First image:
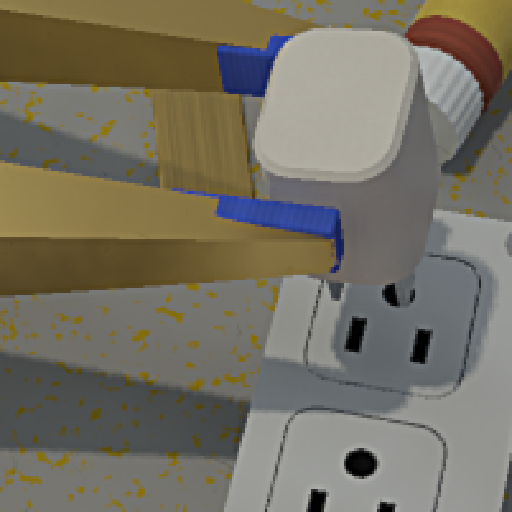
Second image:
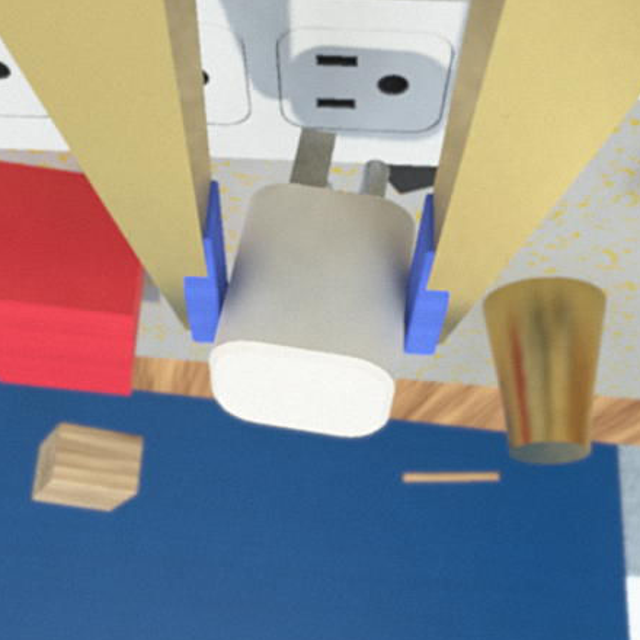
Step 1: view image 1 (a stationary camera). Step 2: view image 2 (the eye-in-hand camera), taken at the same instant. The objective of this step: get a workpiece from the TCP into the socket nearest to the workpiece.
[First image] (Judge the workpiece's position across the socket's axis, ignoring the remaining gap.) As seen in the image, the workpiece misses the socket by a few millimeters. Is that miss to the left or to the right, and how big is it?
To the left, 3.5 mm
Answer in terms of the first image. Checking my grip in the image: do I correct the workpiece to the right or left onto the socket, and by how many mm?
Right, 3.5 mm
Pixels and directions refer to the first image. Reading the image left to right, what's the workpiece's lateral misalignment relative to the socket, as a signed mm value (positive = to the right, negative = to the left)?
-3.5 mm
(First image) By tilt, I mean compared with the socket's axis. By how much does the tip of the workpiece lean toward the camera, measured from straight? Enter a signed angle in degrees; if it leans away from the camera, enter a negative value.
-5.4°
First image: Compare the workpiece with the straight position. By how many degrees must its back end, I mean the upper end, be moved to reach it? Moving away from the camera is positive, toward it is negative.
+5.4°
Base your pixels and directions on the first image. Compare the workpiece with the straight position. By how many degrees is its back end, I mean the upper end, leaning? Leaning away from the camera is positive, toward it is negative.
-5.4°
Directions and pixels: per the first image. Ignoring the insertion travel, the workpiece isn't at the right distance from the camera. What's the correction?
Move it farther from the camera.
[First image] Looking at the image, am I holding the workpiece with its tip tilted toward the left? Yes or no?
No
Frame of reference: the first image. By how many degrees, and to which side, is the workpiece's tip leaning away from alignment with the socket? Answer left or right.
10.7 degrees, right
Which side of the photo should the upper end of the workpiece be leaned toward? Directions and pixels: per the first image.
The right.
